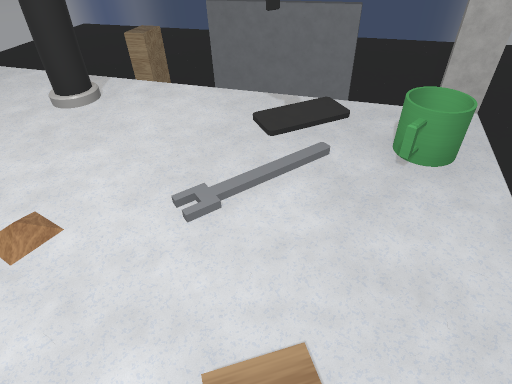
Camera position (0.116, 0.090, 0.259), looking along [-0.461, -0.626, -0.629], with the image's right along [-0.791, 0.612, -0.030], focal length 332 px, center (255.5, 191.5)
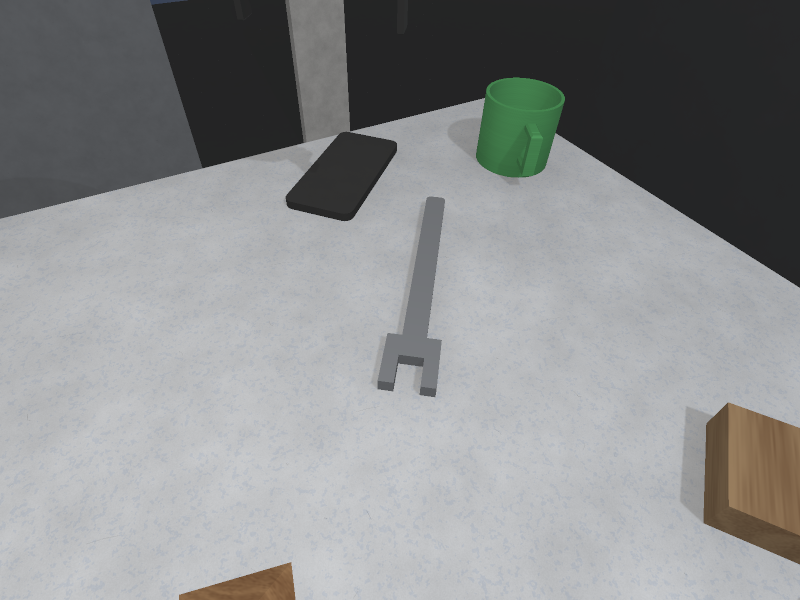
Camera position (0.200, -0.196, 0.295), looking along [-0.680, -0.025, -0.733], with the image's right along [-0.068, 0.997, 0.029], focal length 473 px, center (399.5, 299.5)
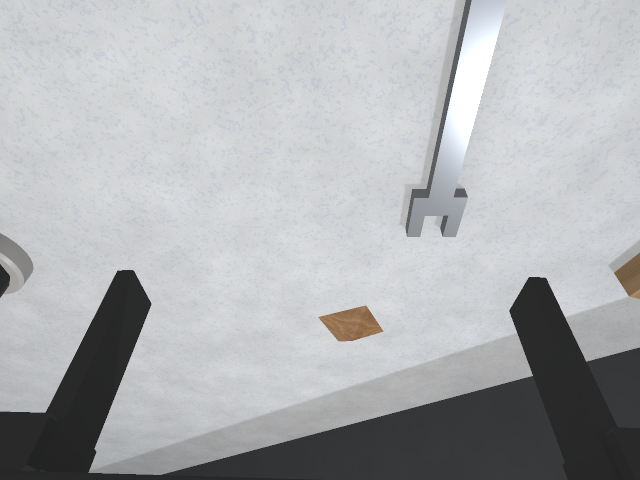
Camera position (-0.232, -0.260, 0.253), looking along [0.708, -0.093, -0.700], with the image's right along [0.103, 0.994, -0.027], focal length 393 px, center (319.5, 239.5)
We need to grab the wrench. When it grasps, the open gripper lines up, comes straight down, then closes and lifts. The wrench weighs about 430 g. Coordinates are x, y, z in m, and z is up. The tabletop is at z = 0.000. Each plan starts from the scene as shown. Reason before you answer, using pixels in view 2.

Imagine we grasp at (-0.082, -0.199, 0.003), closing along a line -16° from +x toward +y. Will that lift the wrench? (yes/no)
Open fingertips: (387, 334) and (427, 253)
Their height above the table: 0.003 m
Way in: a finger hits the wrench at (436, 246).
Answer: no

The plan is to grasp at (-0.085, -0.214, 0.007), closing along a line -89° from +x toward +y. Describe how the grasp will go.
Open fingertips: (332, 280) and (452, 287)
Their height above the table: 0.007 m
Way in: clear.
The fingers overlap it by 0.004 m from their tips.
Width at the pads: 0.019 m
Once gripped, the pads press on it head-on.
Weight: about 430 g
Center of mass: (422, 286), 0.001 m horizontally from the middle of where it's gripped
The pads can hold that.
Answer: It's held firmly, and lifts cleanly.

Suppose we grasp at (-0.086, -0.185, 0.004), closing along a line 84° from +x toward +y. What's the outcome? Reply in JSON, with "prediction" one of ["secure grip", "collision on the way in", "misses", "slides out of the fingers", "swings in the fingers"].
Open fingertips: (366, 279) and (484, 296)
Their height above the table: 0.004 m
Way in: clear.
The fingers overlap it by 0.007 m from their tips.
Width at the pads: 0.019 m
Once gripped, the pads press on it head-on.
Weight: about 430 g
Center of mass: (422, 286), 0.001 m horizontally from the middle of where it's gripped
The pads can hold that.
Answer: {"prediction": "secure grip"}

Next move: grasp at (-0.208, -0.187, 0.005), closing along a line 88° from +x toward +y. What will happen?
Open fingertips: (377, 198) and (476, 207)
Their height above the table: 0.005 m
Way in: clear.
The fingers overlap it by 0.006 m from their tips.
Width at the pads: 0.018 m
Once gripped, the pads press on it head-on.
Weight: about 430 g
Center of mass: (422, 286), 0.121 m horizontally from the middle of where it's gripped
That's more twist than the pads can resist.
Answer: It swings in the fingers, since they grip too far from its center of mass.
